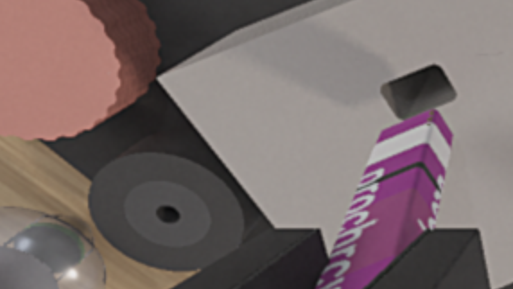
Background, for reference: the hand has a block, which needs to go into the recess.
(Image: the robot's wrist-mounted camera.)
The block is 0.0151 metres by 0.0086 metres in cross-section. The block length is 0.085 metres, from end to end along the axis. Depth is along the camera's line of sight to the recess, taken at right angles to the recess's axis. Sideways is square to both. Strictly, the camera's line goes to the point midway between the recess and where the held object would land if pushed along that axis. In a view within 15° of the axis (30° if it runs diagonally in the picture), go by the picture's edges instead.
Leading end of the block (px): x=417, y=133
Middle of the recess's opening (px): x=418, y=92
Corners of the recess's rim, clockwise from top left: x=376, y=86, x=438, y=61, x=460, y=98, x=399, y=122
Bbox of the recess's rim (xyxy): [376, 61, 460, 122]
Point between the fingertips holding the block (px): x=385, y=274
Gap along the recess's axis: 15.0 mm
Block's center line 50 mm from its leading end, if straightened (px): x=375, y=216
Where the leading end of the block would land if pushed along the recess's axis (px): x=426, y=115
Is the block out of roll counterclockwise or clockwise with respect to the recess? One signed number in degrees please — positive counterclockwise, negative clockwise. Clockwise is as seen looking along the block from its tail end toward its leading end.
0
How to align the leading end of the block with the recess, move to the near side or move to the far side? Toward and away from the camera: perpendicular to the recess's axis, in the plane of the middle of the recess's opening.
Near side
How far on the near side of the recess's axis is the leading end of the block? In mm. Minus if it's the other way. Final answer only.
-4.7
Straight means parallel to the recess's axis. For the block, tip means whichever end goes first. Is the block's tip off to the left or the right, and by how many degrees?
The left, 3°
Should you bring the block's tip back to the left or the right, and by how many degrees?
The right, 3°
